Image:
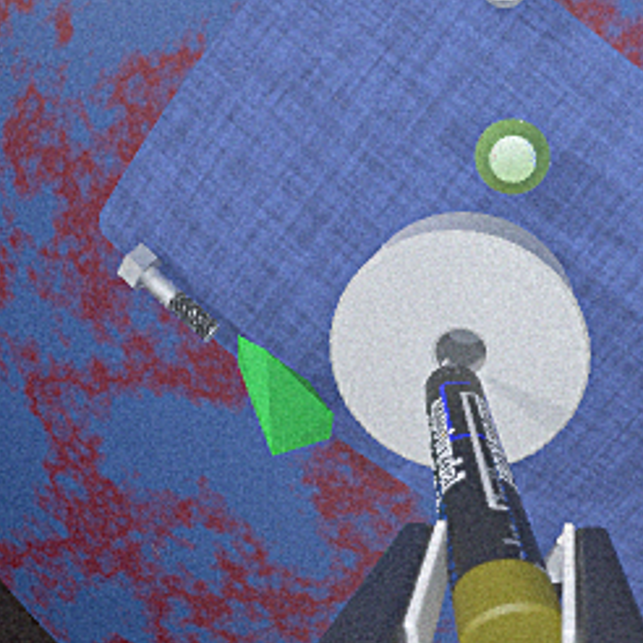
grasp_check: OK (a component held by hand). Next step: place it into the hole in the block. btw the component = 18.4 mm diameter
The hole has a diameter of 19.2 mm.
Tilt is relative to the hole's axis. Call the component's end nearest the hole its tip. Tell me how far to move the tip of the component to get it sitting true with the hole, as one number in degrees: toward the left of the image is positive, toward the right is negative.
-8.3°
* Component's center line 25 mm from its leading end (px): (452, 387)
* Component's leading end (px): (447, 361)
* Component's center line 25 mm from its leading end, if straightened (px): (441, 388)
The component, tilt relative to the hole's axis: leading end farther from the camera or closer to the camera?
Farther
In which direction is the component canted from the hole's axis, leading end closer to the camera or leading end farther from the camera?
Farther
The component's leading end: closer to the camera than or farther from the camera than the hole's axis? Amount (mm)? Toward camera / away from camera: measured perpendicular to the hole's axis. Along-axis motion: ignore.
0 mm
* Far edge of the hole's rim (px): (455, 377)
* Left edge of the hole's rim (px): (435, 348)
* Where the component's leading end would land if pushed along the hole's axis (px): (449, 351)
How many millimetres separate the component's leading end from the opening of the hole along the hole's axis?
Can't tell exactly at this size: probably 2 to 29 mm. A closer look would settle it.
